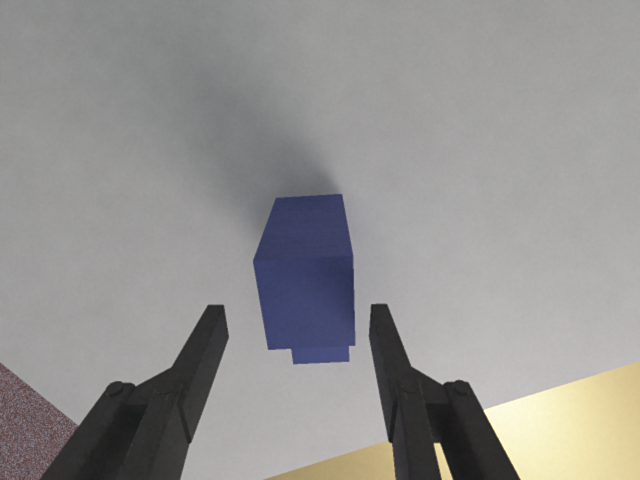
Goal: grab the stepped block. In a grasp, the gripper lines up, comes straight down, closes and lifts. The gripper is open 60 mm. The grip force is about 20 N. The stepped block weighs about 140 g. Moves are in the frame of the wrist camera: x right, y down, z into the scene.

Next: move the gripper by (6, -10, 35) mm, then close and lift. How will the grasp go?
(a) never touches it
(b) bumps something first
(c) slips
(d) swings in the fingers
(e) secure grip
e

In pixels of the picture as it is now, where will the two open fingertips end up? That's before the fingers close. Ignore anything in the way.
(256, 286) and (371, 285)
